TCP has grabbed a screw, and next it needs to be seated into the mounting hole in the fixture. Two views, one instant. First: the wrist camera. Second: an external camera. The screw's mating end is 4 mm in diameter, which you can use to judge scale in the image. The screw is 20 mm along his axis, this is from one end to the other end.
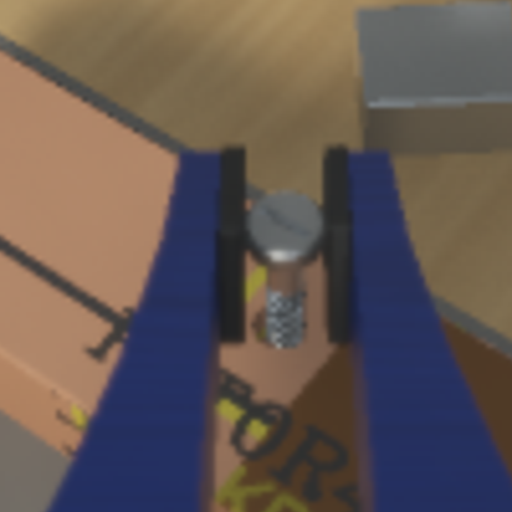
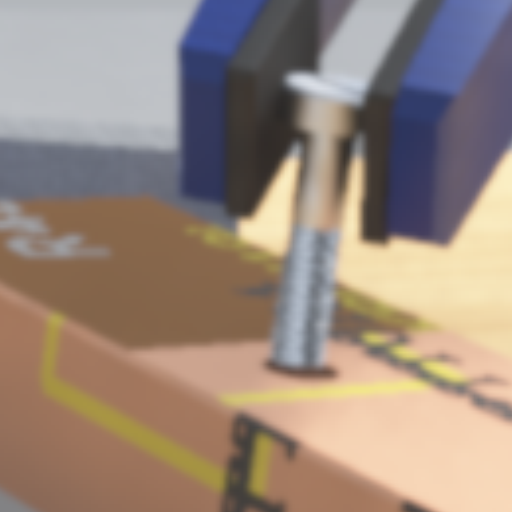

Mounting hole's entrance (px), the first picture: (279, 325)
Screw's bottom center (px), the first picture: (285, 333)
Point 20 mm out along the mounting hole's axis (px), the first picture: (277, 212)
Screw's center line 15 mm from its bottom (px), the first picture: (285, 250)
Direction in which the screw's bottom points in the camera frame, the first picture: [-0.01, 0.58, 0.81]
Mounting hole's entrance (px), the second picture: (300, 369)
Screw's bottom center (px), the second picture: (296, 361)
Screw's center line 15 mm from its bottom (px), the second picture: (326, 153)
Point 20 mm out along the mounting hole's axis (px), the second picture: (342, 89)
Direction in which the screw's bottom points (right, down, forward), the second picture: [-0.10, 0.95, 0.29]
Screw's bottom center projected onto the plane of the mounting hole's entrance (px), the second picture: (295, 363)
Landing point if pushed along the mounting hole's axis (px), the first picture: (285, 334)

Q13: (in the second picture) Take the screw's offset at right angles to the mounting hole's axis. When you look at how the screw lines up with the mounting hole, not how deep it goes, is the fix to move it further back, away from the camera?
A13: No

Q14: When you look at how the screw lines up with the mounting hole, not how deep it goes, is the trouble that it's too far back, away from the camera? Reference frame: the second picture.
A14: Yes
